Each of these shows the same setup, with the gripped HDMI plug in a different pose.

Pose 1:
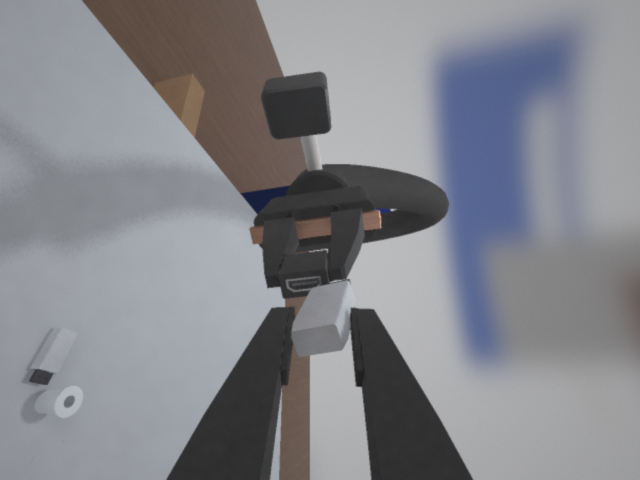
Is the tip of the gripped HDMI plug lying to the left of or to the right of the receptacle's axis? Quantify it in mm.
14 mm right
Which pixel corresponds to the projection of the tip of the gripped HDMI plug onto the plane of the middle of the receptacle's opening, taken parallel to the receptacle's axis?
(336, 285)

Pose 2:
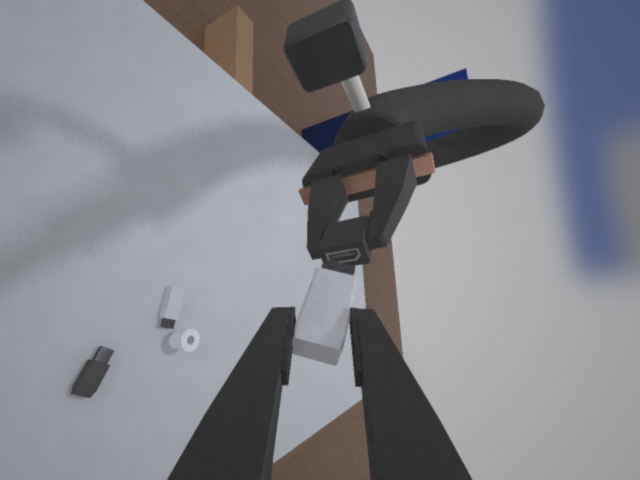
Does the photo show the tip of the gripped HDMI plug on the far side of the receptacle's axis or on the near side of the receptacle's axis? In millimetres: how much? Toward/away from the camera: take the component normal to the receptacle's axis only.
2 mm to the near side
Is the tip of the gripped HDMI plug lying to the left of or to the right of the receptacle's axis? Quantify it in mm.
1 mm left
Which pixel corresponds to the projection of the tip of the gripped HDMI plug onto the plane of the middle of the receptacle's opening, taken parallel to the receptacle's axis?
(342, 253)

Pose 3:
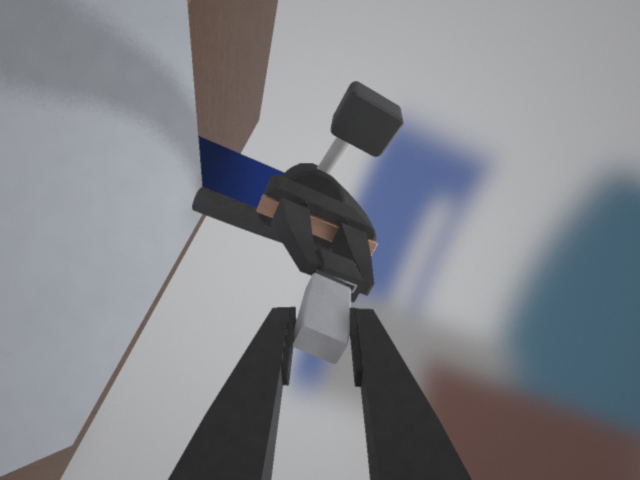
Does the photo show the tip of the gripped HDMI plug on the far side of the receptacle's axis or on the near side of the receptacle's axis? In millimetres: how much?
9 mm to the near side
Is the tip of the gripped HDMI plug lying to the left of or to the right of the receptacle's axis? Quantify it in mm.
4 mm left
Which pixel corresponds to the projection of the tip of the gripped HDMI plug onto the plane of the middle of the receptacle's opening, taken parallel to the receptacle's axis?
(326, 271)

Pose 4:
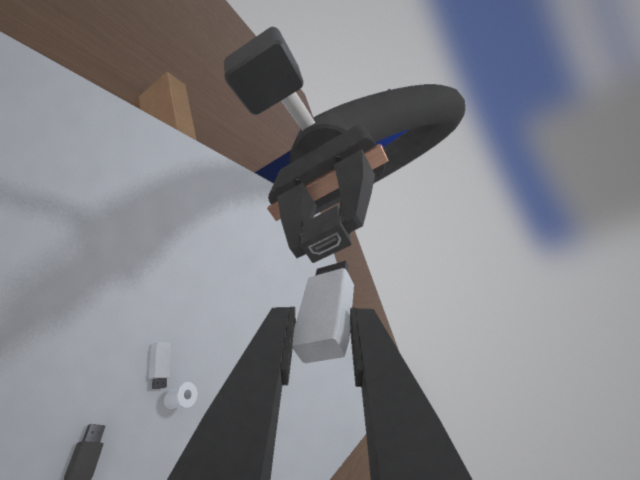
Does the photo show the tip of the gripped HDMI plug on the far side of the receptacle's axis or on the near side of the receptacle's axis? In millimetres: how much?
2 mm to the far side
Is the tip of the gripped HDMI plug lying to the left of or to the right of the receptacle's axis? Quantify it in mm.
3 mm right
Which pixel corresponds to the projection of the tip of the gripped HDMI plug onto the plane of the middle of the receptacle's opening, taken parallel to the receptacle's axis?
(332, 249)

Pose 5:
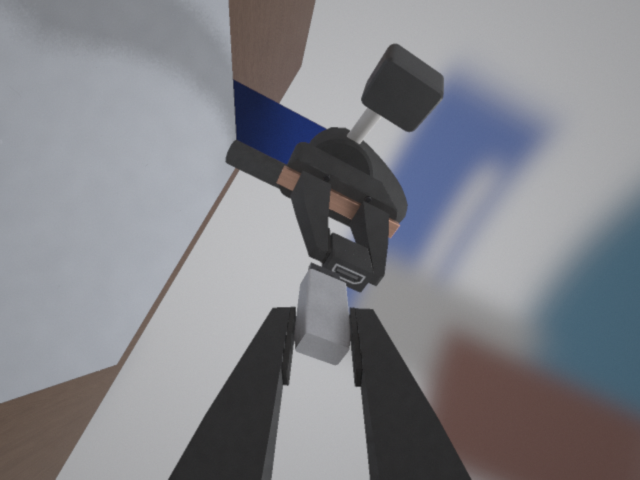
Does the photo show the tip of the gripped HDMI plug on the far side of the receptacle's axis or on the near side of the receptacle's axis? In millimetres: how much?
7 mm to the near side
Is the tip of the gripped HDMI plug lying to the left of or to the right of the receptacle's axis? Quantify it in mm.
11 mm left
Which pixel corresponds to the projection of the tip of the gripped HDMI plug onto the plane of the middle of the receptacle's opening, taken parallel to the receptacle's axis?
(323, 262)
